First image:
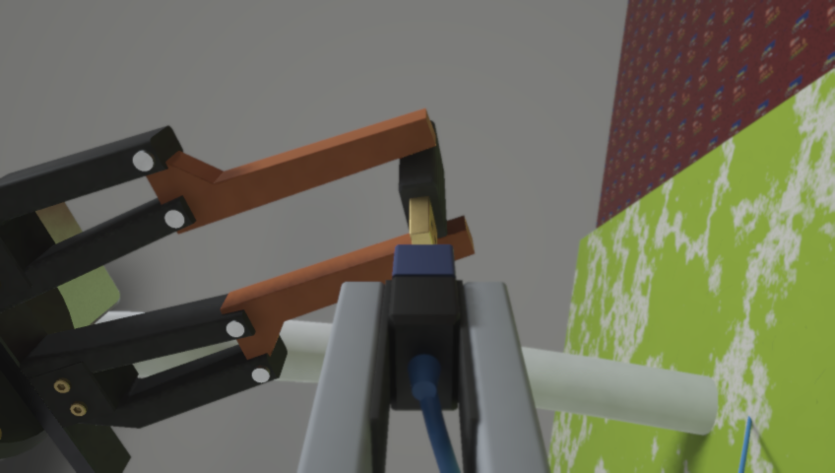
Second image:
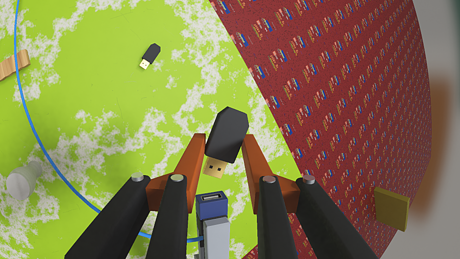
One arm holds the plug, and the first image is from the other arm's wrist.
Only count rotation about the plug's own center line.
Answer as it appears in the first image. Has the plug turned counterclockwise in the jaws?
No

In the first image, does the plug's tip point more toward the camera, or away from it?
Toward

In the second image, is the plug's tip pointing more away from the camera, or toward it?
Away

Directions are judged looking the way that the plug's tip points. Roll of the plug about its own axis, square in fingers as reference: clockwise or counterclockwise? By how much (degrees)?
Counterclockwise, 11.1 deg
